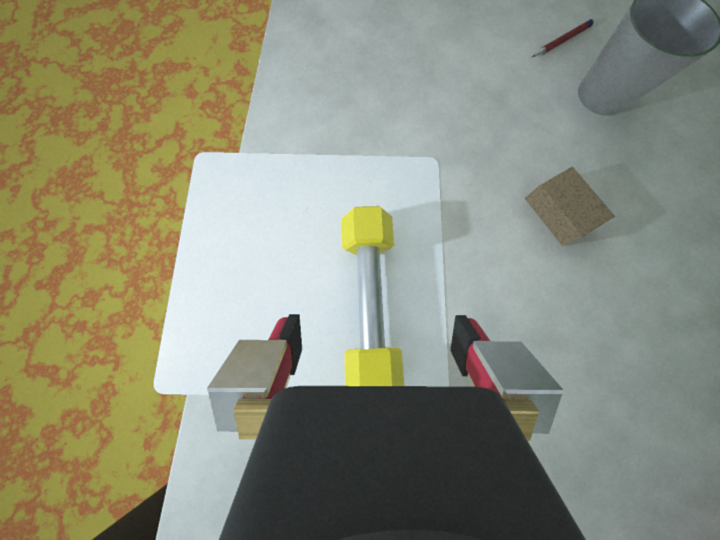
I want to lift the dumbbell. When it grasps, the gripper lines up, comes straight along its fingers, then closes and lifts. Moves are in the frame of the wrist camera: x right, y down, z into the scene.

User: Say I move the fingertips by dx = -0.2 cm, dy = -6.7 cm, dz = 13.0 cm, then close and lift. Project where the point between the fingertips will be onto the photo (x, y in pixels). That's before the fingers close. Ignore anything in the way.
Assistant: [367, 240]

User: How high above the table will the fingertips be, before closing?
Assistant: 3.1 cm

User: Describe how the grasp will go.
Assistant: It slips out of the fingers as they lift.

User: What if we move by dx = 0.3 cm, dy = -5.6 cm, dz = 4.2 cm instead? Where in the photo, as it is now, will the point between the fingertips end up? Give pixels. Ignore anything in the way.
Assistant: [377, 242]

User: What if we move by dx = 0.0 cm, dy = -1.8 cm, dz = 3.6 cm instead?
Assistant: [373, 295]

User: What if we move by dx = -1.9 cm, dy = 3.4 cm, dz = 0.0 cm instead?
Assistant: [344, 391]

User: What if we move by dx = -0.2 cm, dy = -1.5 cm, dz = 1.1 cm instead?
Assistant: [372, 304]

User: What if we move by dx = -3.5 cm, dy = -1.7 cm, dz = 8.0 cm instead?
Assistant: [330, 292]

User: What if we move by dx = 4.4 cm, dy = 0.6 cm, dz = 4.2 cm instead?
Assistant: [433, 328]

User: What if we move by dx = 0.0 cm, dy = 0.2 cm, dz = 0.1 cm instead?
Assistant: [376, 336]

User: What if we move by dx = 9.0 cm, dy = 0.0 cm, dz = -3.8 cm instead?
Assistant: [584, 351]
